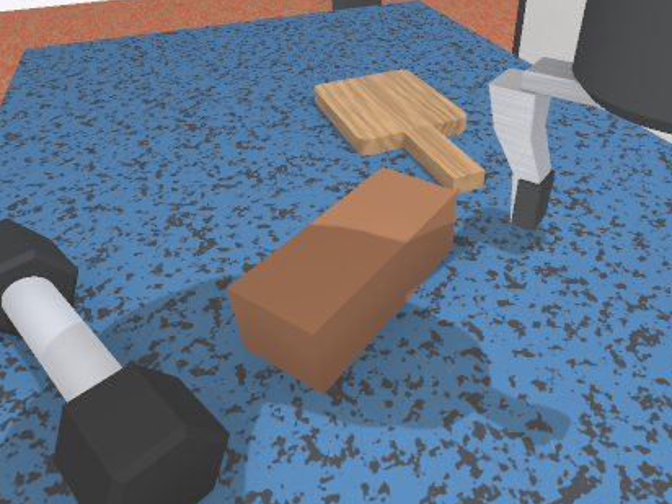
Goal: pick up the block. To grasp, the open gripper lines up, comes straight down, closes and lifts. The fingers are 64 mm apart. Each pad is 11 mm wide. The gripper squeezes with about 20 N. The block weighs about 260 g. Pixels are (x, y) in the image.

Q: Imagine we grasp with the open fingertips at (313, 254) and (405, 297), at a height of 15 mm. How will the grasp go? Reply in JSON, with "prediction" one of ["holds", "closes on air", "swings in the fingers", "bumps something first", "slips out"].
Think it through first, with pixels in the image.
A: Way in: clear.
The fingers overlap it by 28 mm from their tips.
Width at the pads: 52 mm
Once gripped, the pads press on it head-on.
Weight: about 260 g
Center of mass: (357, 265), 1 mm horizontally from the middle of where it's gripped
The pads can hold that.
Answer: {"prediction": "holds"}
